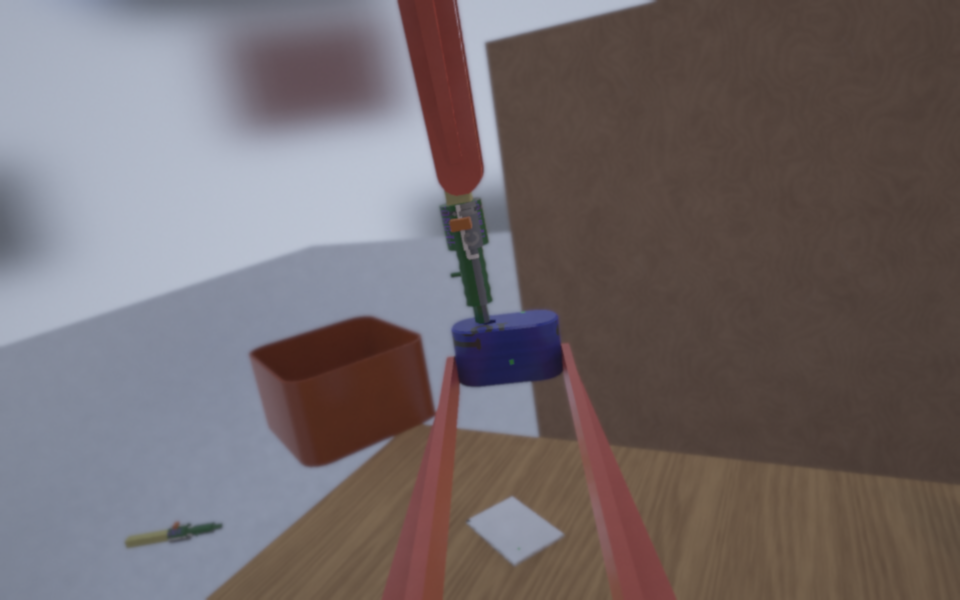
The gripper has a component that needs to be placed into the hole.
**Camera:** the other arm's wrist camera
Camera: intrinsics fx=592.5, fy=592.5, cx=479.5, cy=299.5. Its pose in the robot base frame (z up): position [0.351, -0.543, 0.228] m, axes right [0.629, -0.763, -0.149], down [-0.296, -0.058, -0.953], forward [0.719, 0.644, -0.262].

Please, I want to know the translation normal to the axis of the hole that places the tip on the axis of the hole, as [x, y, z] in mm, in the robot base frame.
[0.7, -1.2, 0.0]
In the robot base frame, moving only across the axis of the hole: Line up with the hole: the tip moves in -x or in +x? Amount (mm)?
+x, 0.7 mm
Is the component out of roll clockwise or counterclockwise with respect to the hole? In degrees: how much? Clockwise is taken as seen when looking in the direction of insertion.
Hard to tell from this view: somewhere between 30.0° clockwise and 1.0° counterclockwise. A closer look or another angle would help.
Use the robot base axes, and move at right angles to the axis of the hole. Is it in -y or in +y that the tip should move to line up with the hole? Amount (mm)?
-y, 1.2 mm
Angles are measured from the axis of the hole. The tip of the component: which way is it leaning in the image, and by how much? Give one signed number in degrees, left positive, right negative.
-3.1°
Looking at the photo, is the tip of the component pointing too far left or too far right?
It's pointing too far right.
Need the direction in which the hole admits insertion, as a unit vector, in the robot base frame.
[-0.01, 0.02, -1.00]
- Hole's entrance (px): (488,321)
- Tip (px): (483,321)
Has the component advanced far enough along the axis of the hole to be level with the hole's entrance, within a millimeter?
Yes
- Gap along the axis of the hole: 0.3 mm
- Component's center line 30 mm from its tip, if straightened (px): (468,214)
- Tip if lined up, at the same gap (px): (488,321)
